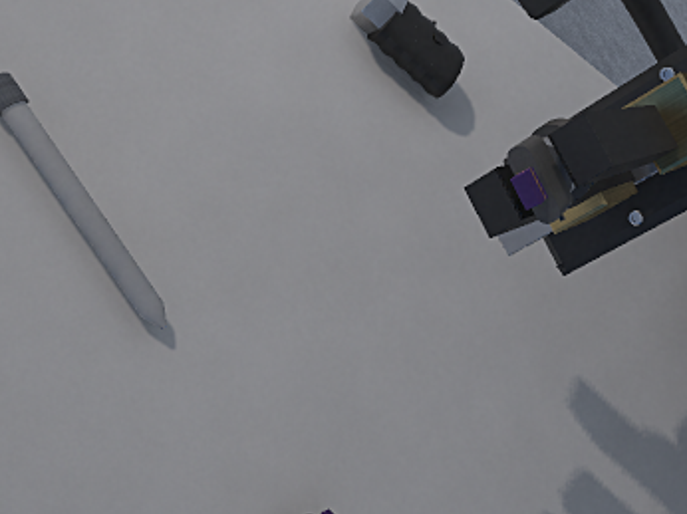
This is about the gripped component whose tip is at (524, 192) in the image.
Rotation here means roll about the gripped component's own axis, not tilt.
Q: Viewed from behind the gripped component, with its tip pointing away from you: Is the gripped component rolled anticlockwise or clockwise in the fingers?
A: Anticlockwise
